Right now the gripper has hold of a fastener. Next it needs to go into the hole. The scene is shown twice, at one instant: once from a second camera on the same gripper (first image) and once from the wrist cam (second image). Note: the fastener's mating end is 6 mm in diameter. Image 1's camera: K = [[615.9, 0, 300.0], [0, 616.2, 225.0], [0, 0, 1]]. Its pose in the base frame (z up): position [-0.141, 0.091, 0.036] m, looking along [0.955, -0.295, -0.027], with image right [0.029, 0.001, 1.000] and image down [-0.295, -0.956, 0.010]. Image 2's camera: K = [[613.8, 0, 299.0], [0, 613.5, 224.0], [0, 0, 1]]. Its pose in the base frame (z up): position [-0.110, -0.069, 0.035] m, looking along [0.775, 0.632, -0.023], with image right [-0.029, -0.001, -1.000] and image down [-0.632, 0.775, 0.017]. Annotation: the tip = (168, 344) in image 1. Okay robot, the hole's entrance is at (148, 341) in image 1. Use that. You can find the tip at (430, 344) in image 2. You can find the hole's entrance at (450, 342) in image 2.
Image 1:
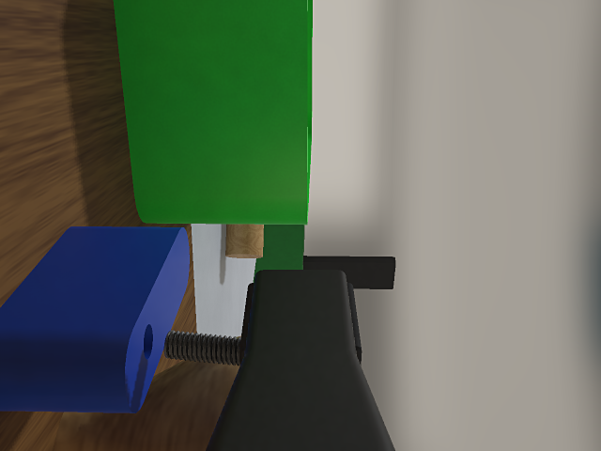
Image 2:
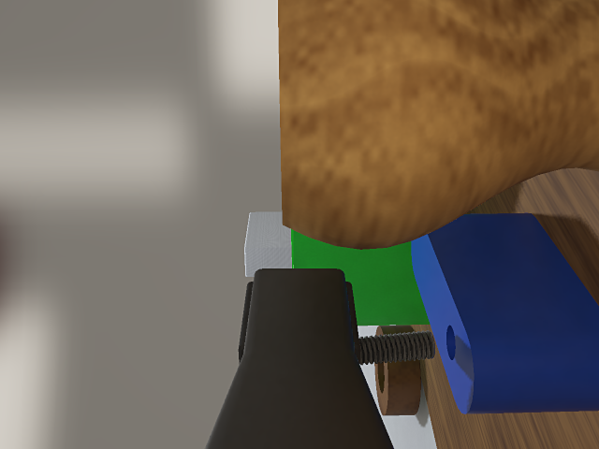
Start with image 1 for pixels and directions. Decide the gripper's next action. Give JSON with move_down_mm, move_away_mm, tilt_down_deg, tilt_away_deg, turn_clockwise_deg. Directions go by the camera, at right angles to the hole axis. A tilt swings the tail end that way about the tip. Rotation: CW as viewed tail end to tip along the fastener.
{"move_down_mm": -0.5, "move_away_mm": 0.4, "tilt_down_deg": -5, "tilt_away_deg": 5, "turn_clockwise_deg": 0}
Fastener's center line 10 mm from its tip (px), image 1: (215, 349)
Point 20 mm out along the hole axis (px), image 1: (244, 343)
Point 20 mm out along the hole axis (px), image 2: (355, 344)
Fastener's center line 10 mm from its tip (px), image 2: (383, 348)
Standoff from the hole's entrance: 4 mm
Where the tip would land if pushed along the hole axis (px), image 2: (451, 344)
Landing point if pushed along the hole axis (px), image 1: (147, 343)
